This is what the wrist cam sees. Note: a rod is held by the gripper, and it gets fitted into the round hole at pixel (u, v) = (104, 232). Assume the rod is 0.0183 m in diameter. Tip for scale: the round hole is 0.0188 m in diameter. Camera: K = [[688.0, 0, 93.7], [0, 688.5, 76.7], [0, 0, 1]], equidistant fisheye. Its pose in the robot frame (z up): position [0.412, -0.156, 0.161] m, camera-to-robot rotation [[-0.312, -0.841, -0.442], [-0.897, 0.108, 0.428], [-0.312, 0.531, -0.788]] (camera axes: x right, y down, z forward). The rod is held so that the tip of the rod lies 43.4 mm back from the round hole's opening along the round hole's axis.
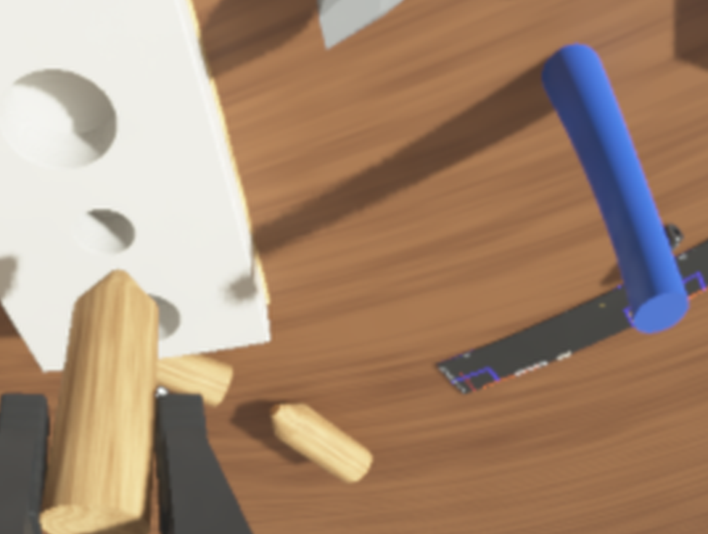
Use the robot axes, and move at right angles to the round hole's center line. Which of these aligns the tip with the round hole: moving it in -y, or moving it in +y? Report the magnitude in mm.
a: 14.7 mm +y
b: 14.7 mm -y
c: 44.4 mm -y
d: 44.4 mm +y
a
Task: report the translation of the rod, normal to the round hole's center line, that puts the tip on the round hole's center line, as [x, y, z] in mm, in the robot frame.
[-23.3, 14.7, 3.4]
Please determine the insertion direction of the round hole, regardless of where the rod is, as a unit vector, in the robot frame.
[0.00, 0.22, -0.97]
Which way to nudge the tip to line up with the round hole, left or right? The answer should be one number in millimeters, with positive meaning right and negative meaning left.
-5.0
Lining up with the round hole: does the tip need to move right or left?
Left
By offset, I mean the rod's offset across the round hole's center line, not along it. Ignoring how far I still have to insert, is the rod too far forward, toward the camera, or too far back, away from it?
It's too far forward.
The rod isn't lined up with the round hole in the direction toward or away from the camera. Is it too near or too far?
Too near
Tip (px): (118, 277)
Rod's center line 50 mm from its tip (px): (99, 478)
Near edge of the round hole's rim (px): (106, 208)
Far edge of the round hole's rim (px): (101, 255)
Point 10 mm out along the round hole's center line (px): (100, 256)
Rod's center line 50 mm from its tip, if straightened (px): (95, 479)
